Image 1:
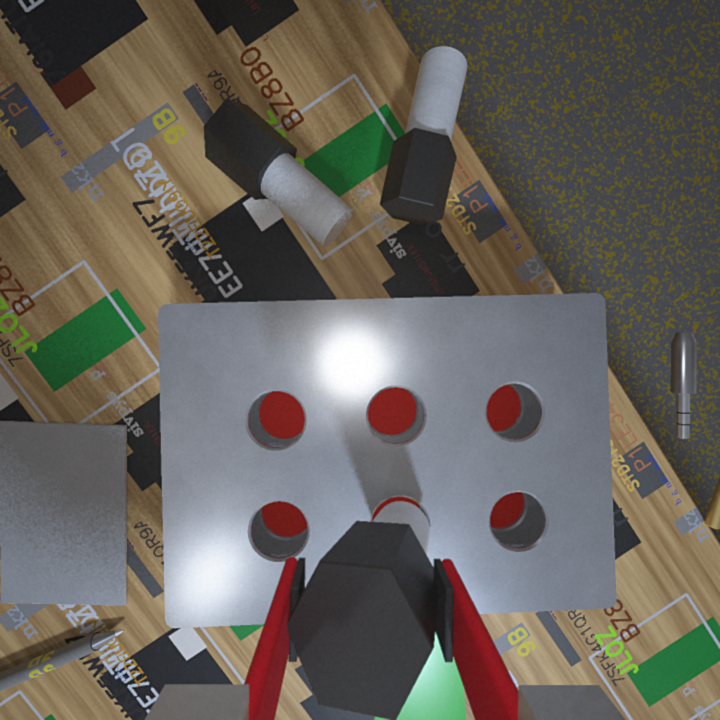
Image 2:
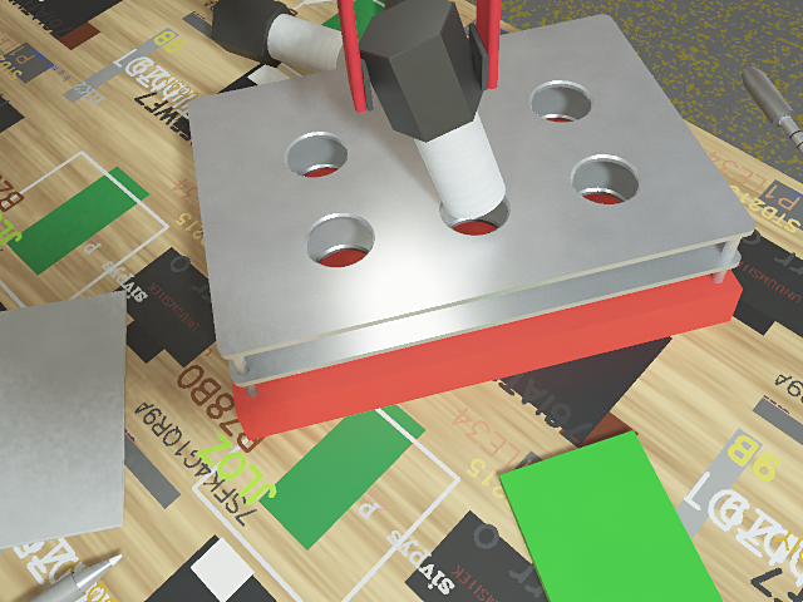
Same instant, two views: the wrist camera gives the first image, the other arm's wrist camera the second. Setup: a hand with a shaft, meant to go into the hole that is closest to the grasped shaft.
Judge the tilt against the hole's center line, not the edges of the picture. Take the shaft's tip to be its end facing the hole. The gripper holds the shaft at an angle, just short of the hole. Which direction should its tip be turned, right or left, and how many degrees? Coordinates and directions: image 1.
Left, 13 degrees

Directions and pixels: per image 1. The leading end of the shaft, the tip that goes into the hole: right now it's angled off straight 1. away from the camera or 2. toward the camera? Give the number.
1

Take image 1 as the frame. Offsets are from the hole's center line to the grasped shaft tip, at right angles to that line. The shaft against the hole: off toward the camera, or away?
toward the camera

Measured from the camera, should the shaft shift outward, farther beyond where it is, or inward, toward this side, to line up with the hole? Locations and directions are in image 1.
Outward
